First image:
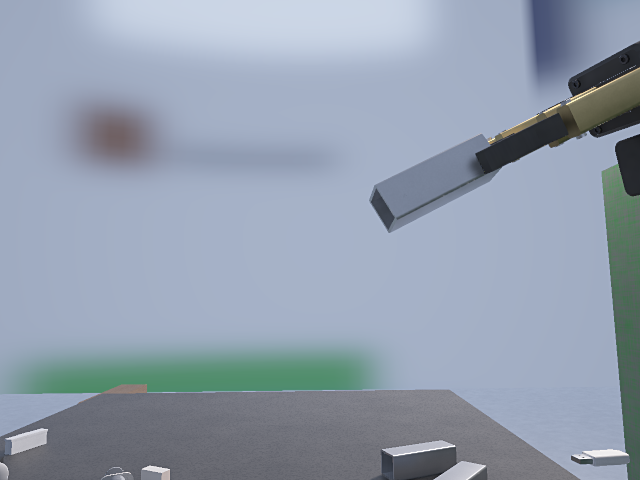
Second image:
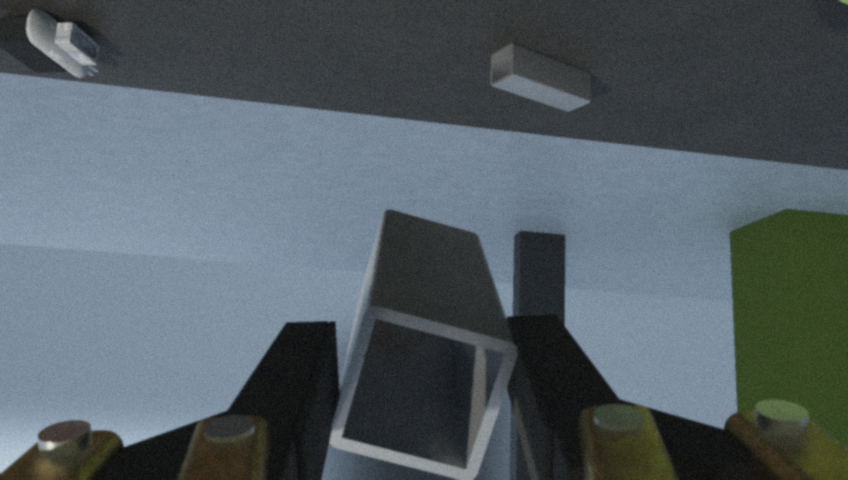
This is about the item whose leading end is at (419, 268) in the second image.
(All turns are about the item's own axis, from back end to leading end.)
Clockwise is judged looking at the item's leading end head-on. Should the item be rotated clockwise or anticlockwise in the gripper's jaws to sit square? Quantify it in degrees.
Clockwise, 18°
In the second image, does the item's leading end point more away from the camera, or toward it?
Away
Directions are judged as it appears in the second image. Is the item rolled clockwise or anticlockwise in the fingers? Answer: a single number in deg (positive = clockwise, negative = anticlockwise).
18
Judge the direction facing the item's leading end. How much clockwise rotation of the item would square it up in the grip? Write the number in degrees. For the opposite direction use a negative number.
18
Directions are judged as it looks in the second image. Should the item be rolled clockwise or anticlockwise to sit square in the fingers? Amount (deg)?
Anticlockwise, 18°
